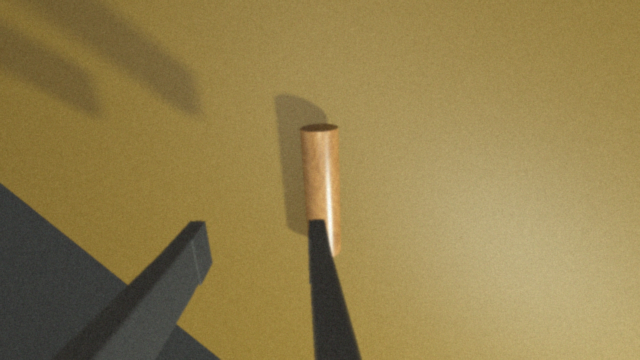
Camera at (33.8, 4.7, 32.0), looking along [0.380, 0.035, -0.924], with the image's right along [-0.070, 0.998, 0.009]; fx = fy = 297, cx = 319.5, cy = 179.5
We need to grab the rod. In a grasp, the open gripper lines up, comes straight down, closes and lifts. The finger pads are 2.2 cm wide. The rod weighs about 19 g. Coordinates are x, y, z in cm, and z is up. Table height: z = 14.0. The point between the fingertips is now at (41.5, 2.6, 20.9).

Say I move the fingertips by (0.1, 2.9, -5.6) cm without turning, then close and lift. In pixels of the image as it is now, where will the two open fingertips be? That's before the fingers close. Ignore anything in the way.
(287, 194) and (358, 193)

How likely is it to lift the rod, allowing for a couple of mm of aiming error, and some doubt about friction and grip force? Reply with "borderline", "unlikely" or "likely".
borderline
